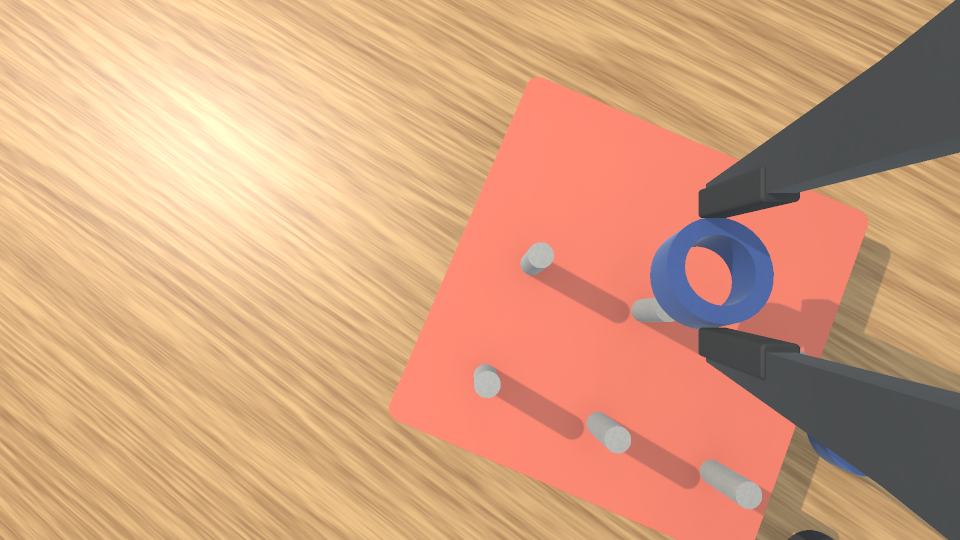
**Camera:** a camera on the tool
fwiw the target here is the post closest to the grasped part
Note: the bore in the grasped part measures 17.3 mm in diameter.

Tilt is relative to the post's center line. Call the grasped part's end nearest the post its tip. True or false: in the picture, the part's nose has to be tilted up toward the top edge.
True
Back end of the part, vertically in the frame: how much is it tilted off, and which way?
7°, up
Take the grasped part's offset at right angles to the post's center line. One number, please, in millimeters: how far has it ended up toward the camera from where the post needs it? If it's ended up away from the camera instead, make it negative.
-7 mm
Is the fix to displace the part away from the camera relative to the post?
No
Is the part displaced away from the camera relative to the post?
Yes
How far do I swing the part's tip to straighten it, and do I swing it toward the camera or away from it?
3°, away from the camera
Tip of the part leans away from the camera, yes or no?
No
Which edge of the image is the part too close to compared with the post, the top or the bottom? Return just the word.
top
